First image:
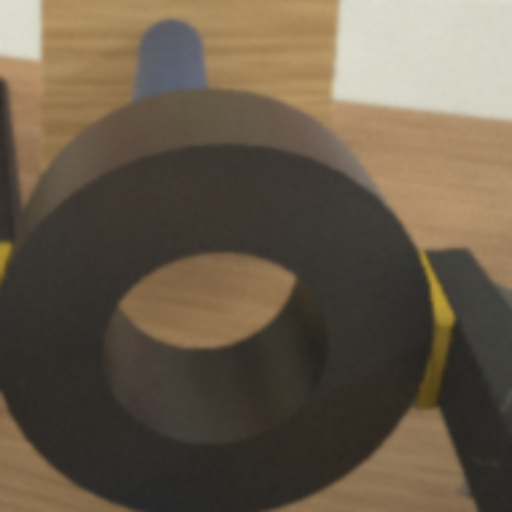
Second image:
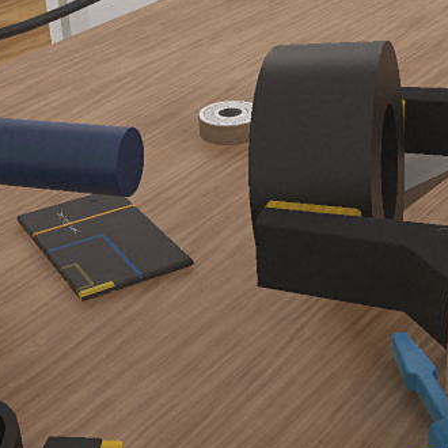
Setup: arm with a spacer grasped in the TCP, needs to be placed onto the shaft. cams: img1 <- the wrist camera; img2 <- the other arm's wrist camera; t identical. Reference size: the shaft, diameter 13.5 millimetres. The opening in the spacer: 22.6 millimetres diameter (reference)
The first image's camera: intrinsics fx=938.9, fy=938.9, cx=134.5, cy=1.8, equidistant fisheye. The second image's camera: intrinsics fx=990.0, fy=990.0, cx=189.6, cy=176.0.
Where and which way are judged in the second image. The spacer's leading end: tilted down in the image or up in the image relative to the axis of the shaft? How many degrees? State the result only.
down, 5°
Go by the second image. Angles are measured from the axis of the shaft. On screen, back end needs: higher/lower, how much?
Lower, 5°
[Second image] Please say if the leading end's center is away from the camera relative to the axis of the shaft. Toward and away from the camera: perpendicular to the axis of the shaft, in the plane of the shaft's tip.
yes
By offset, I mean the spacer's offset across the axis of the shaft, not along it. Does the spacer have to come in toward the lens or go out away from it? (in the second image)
in
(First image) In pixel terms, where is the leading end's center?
(203,267)
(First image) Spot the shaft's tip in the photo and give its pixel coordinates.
(168,168)
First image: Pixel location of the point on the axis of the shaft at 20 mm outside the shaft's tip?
(167,231)
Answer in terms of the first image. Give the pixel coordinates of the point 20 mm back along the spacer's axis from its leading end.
(216,353)
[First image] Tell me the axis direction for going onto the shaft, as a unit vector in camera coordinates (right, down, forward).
[0.04, -0.23, 0.97]
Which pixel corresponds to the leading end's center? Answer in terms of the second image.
(280,166)
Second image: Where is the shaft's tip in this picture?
(130,162)
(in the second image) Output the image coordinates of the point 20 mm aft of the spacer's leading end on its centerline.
(388,166)
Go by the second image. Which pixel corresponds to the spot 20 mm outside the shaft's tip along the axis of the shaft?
(230,170)
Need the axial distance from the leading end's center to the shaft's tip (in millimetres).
28.3 mm
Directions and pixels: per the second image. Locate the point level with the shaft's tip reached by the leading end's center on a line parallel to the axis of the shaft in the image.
(139,154)
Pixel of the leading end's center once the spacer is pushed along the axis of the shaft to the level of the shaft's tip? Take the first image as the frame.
(198,171)
